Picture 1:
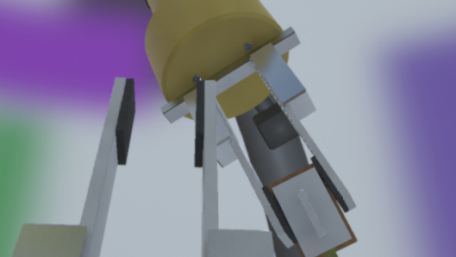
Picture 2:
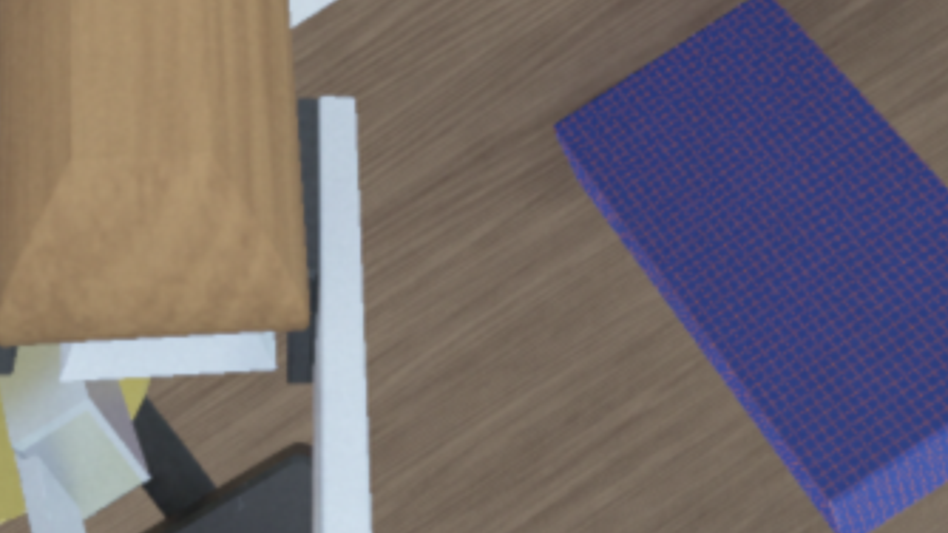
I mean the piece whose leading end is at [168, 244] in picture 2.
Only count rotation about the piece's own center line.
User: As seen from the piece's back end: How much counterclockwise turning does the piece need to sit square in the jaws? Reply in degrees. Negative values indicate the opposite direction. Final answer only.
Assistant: -5

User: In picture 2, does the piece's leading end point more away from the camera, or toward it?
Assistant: Away

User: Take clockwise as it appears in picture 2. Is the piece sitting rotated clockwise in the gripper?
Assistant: No

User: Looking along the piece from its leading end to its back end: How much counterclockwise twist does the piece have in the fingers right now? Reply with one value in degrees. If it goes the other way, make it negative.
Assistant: -5

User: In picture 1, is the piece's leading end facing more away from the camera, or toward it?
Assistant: Toward
